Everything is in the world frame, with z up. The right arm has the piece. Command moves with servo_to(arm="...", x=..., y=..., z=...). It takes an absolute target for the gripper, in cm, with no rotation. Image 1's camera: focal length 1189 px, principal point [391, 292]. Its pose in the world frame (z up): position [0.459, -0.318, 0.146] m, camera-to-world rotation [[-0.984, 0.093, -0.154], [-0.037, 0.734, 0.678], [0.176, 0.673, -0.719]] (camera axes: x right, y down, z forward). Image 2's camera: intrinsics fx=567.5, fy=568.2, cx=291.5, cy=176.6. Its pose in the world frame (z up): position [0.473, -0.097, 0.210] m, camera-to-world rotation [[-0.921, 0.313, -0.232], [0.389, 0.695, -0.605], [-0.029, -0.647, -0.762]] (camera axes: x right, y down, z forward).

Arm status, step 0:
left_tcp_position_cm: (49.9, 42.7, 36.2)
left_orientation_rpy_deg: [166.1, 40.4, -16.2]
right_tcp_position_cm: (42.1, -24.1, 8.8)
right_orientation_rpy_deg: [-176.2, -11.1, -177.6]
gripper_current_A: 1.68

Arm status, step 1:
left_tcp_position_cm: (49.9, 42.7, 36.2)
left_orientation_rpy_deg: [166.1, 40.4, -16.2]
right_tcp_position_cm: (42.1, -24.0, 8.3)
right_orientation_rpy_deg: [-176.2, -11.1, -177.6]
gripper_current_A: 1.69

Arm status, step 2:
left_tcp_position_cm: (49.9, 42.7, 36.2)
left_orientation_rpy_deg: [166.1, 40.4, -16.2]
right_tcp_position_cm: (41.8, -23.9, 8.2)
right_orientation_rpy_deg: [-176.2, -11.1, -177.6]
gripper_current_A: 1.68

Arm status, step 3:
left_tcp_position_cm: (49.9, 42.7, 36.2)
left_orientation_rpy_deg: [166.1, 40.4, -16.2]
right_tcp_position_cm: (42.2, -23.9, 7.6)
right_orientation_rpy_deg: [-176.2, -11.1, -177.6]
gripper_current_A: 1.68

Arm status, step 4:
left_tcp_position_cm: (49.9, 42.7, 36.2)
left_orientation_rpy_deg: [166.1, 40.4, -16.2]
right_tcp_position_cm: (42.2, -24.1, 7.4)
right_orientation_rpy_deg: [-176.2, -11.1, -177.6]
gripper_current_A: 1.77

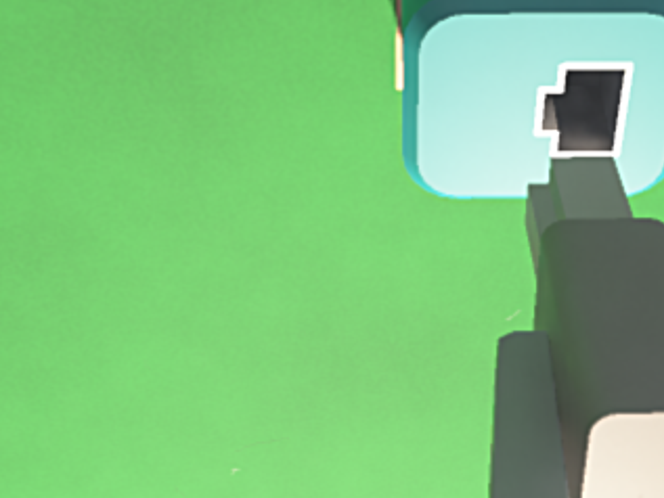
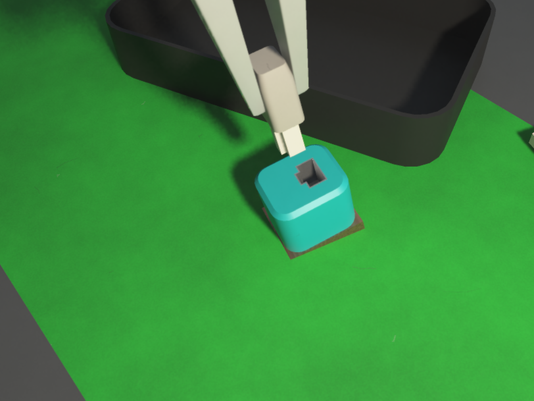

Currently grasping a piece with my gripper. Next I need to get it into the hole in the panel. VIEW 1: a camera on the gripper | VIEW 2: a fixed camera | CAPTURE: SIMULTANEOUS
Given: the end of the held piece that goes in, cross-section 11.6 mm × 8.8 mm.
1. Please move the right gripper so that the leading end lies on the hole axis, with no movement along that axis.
servo_to(arm="right", x=41.8, y=-23.9, z=7.5)
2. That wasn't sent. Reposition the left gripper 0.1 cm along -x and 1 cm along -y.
servo_to(arm="left", x=49.8, y=41.7, z=36.2)
